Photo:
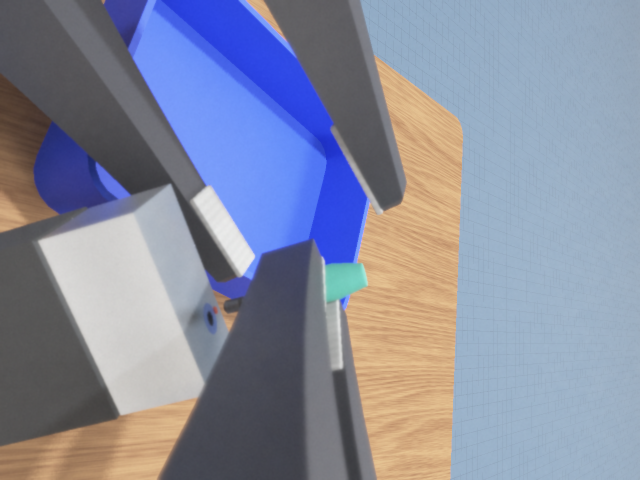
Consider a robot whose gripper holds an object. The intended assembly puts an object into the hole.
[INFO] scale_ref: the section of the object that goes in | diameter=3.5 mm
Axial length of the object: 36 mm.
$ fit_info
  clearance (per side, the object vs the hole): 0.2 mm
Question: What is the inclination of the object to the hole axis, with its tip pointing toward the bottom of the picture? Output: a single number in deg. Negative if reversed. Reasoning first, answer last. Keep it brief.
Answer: Tip at (225, 307)
30 mm back along its center line: (339, 280)
If it were straight, that would be at (338, 278)
The difference has a component of 2.5 px toward the bottom of the picture
At about 4.1 px/mm, that's 2.5 / 4.1 = 0.6 mm
Its rear end leans asin(0.6 / 30) = 1° that way, so its tip points toward the top of the picture
=> -1
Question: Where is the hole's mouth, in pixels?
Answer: (210, 318)
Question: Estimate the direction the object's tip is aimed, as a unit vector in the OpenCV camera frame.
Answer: [-0.95, 0.24, 0.18]
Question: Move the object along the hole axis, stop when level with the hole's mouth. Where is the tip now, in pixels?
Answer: (211, 311)
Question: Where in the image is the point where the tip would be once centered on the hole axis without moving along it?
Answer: (223, 315)
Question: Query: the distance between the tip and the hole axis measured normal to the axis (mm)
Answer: 2.9
